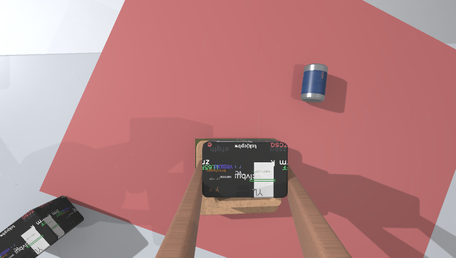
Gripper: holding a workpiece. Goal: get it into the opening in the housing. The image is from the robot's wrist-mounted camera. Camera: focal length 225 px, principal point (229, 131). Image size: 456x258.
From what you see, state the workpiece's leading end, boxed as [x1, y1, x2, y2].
[209, 140, 272, 180]

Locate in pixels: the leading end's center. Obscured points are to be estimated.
(241, 160)

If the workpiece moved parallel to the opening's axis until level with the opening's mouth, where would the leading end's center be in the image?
(236, 156)

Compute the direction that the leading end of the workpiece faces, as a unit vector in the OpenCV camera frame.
[0.00, -0.01, 1.00]

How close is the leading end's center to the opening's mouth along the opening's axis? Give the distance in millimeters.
Hard to tell from this far: roughly 14 to 40 mm. A closer look would settle it.

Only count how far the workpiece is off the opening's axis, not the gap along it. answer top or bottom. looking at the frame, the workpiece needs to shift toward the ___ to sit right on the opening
bottom

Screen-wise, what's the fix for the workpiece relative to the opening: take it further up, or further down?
Take it further down on the screen.

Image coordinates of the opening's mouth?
(245, 180)
